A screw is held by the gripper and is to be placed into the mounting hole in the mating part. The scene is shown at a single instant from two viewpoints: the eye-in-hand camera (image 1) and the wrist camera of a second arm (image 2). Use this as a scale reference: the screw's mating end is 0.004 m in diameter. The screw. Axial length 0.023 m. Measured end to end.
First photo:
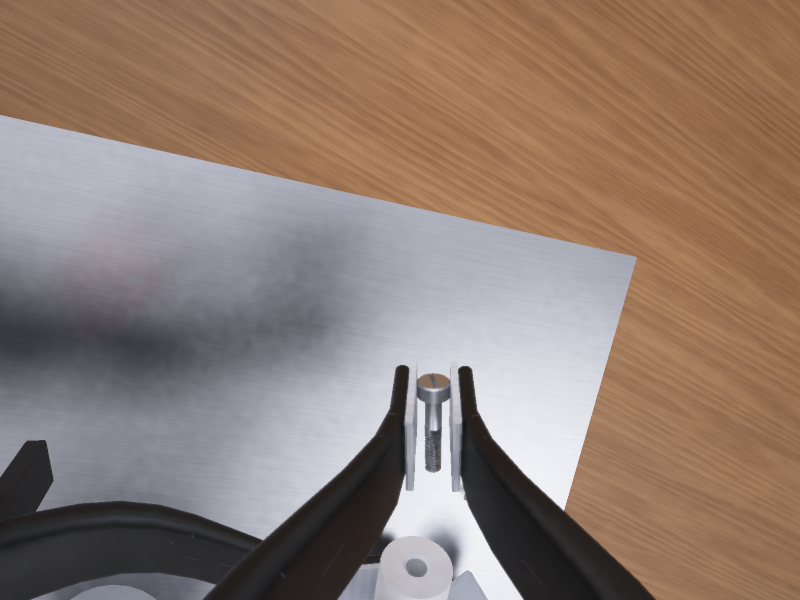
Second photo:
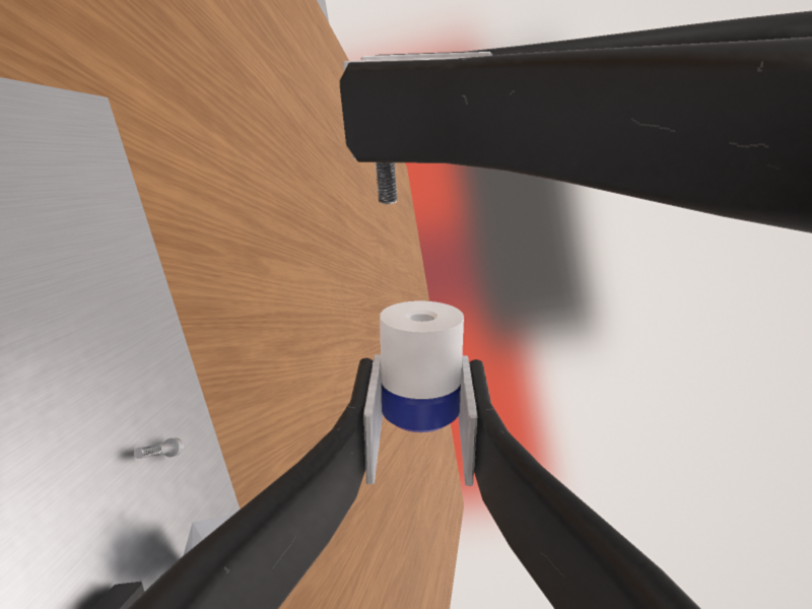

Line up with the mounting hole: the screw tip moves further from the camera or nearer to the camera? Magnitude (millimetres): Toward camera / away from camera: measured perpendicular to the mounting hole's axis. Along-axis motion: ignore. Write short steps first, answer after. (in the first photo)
The first photo: leading end at [432, 467], mounting hole at [416, 565]
The second photo: leading end at [387, 201], mounting hole at [421, 315]
Let g be the gap along the axis, d the offset away from the first photo's camera, and s the offset to the right in the first photo
s ≈ -1.0 mm
In the first photo it looks 20.9 mm out along the axis: 0.66 g + 0.75 d = 20.9
In the second photo it looks -7.0 mm across the axis (right is positive): -0.93 d + 0.37 s = -7.0
Solving: g = 23.6 mm, d = 7.1 mm
=> 7.1 mm nearer
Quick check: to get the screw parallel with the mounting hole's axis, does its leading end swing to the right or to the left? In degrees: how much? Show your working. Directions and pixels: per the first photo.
Leading end at [432, 467]
20 mm back along its center line: [433, 393]
If it were straight, that would be at [447, 395]
The difference has a component of 14.3 px to the left
At about 4.55 px/mm, that's 14.3 / 4.55 = 3.1 mm
Its back end leans asin(3.1 / 20) = 9° that way, so its leading end points to the right
=> 9° left
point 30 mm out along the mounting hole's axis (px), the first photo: [437, 466]
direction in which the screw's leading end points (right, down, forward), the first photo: [0.01, 0.93, 0.37]
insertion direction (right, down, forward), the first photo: [-0.15, 0.91, 0.39]
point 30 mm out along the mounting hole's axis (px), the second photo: [423, 168]
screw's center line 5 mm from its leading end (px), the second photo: [385, 176]
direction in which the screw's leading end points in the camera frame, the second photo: [0.05, 0.87, 0.49]
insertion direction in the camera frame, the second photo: [-0.01, 0.93, 0.36]
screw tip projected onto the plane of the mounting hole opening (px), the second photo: [389, 312]
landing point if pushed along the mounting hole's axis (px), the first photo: [417, 541]
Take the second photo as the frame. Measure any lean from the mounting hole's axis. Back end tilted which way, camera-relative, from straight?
Toward the camera.
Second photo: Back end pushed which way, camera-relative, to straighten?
Away from the camera.
